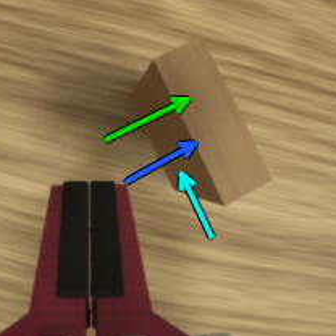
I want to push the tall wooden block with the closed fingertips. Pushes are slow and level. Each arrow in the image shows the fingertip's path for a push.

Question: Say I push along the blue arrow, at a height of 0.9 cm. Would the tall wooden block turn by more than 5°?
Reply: Yes
